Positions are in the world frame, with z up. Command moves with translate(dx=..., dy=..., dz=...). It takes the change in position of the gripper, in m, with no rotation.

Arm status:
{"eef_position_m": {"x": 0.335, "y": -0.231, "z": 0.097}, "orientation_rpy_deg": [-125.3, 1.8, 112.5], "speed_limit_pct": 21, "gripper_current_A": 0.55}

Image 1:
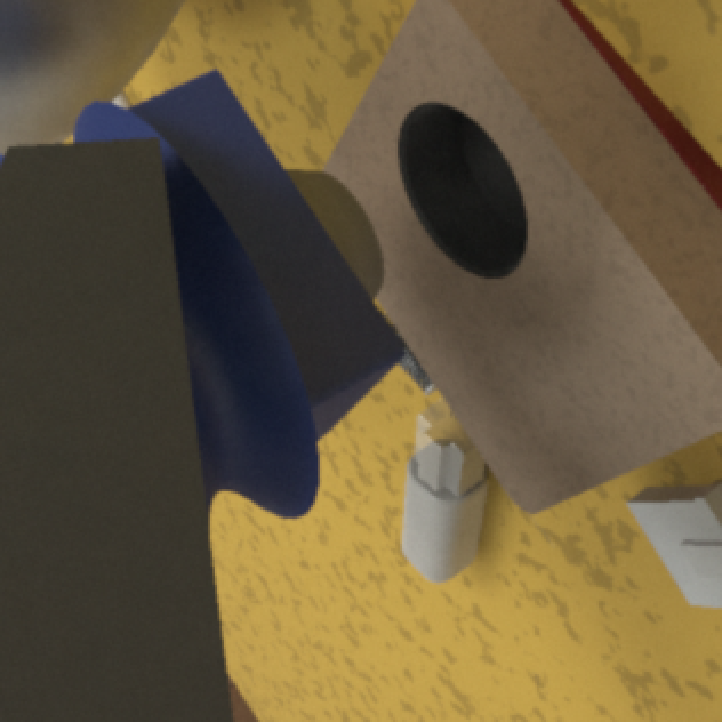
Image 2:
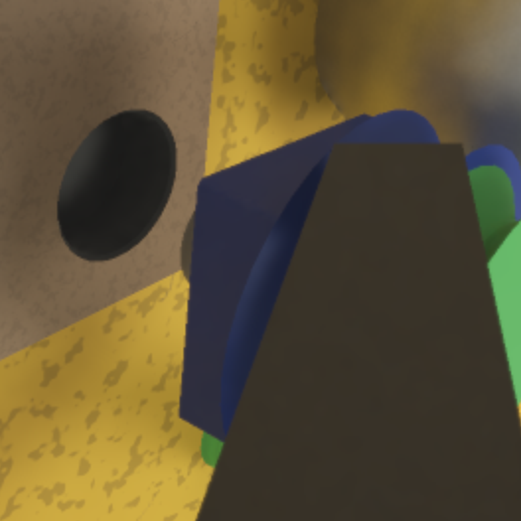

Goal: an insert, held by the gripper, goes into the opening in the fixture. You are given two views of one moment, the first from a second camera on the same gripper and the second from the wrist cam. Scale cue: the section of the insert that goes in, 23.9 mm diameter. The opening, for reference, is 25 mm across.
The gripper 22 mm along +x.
translate(dx=0.022, dy=0.000, dz=0.000)
